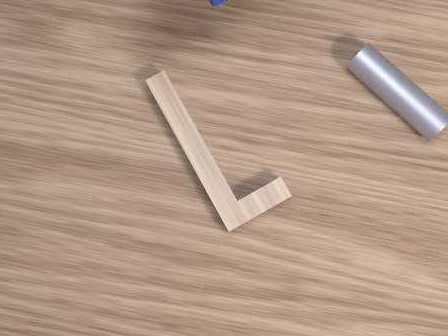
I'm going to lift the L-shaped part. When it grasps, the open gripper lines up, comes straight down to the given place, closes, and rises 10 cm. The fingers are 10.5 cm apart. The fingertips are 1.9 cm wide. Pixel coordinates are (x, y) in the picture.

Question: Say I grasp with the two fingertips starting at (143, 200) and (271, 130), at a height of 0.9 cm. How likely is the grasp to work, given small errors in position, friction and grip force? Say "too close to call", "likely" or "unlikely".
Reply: likely
